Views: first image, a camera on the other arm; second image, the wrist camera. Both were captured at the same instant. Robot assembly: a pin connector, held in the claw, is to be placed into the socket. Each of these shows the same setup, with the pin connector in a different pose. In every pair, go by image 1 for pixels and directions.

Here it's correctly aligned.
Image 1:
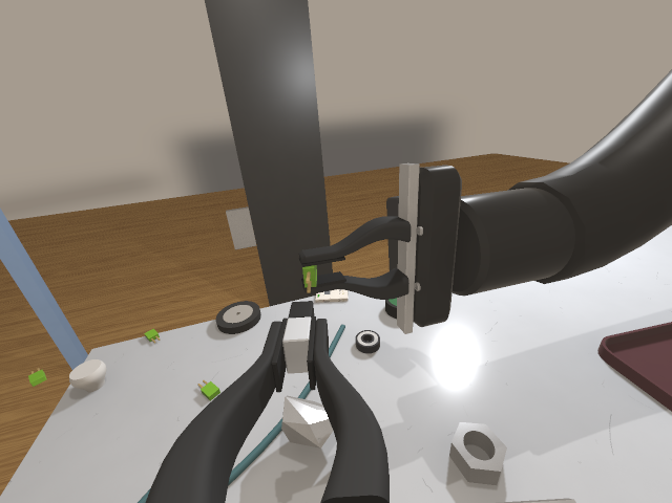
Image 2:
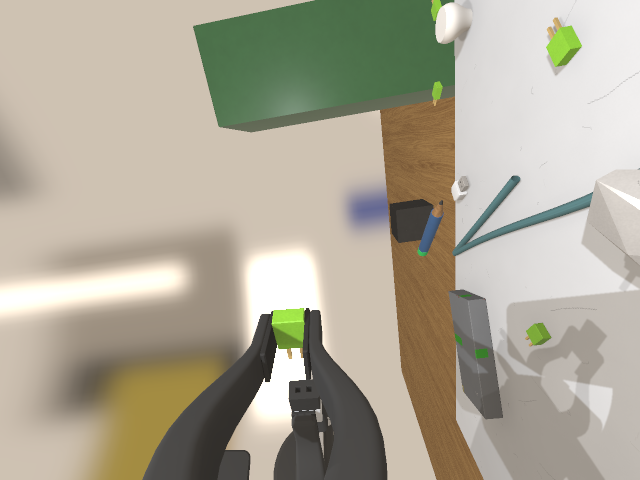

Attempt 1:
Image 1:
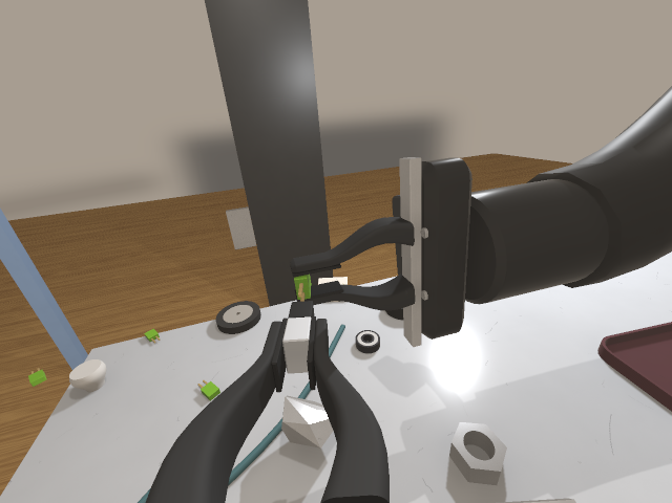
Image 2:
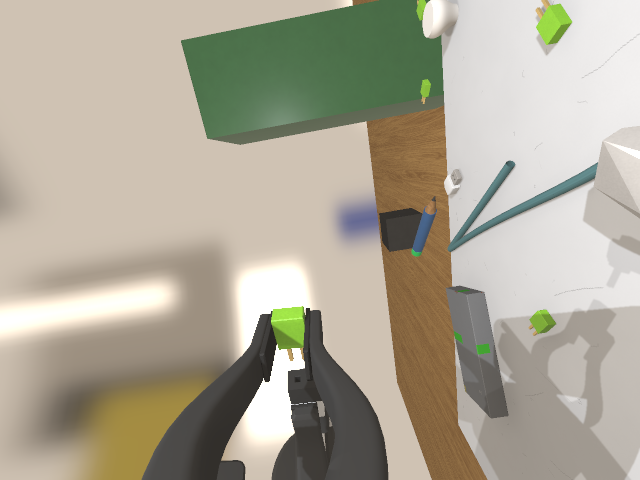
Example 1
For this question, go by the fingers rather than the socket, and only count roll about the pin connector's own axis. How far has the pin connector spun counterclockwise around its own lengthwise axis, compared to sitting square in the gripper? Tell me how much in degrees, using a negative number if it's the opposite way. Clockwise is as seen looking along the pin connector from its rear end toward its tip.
0

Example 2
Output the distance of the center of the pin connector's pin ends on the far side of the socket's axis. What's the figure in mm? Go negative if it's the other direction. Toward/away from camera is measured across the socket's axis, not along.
-0.7

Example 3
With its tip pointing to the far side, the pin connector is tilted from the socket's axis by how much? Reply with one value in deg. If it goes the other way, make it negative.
1

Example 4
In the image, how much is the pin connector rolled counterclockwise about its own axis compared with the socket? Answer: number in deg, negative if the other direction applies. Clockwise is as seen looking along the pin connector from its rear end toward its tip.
-3

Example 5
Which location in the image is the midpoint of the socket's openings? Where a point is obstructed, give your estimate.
(303, 316)

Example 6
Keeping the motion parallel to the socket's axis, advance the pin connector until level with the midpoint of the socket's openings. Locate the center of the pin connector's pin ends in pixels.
(298, 313)

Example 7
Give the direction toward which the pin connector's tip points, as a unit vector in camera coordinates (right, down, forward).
[0.06, 0.38, -0.92]
